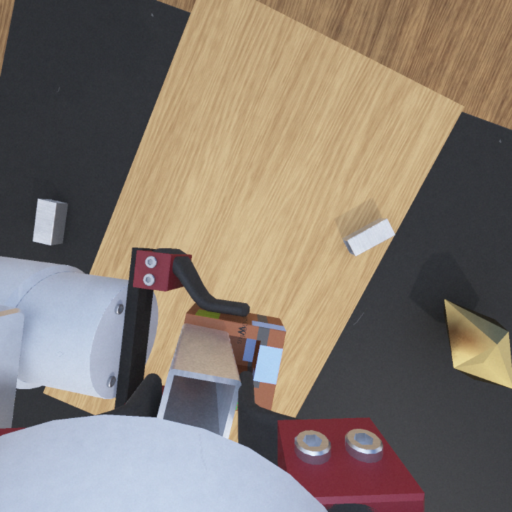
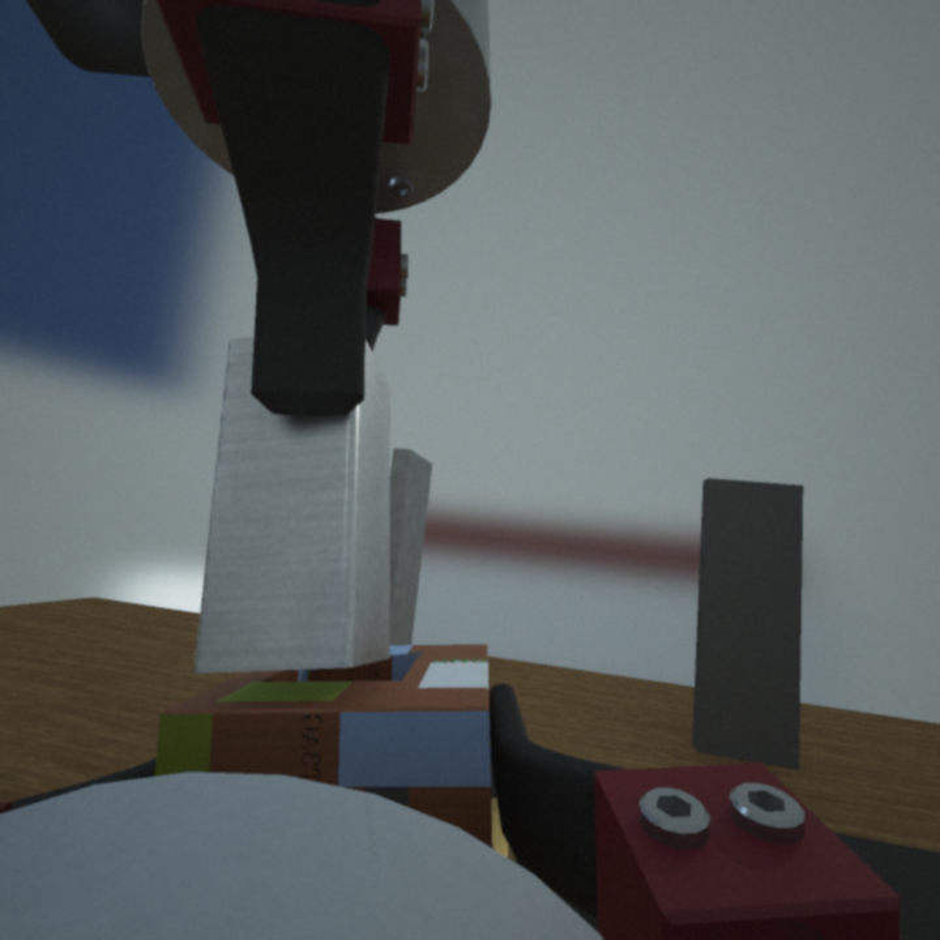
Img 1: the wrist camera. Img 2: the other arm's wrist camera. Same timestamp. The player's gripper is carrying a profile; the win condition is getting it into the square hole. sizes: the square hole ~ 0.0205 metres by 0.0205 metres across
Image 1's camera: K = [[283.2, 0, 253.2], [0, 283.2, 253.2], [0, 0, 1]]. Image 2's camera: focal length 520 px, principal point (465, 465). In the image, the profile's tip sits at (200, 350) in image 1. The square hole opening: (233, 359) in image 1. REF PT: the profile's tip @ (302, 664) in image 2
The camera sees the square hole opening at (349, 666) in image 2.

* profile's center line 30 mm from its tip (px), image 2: (312, 456)

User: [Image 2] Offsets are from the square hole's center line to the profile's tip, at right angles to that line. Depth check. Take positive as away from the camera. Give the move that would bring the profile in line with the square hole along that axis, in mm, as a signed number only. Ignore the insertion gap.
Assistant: +13.3

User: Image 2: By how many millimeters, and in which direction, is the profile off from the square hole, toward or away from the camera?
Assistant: 13.3 mm toward the camera
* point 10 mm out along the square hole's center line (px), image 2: (350, 603)
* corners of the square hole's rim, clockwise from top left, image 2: (260, 682), (308, 655), (419, 654), (402, 680)
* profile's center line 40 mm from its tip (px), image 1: (198, 400)
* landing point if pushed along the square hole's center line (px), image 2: (301, 689)

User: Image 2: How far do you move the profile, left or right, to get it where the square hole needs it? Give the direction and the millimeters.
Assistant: 6.8 mm right

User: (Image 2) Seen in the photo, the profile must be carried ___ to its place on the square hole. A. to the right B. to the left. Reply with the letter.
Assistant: A
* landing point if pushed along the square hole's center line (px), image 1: (201, 347)

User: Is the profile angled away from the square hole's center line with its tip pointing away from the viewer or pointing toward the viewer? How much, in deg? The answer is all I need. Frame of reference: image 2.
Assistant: toward, 8°

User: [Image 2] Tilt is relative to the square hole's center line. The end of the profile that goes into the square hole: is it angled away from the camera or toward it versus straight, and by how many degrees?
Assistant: Toward the camera, 8°
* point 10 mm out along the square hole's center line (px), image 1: (232, 369)

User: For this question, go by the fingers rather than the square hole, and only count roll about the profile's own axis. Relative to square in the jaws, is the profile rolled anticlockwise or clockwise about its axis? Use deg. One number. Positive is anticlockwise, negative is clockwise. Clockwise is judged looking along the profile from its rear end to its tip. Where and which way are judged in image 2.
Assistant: -15
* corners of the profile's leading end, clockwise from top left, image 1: (183, 322), (229, 332), (217, 377), (171, 369)

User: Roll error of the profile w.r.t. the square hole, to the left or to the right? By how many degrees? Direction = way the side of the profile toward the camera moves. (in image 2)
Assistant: left, 4°

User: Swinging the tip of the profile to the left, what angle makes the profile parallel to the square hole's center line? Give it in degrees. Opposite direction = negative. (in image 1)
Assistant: -7

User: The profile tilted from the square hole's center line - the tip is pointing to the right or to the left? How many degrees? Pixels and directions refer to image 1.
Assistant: left, 7°

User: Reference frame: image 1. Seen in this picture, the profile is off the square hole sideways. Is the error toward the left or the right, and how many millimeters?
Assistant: Toward the left, 14.8 mm
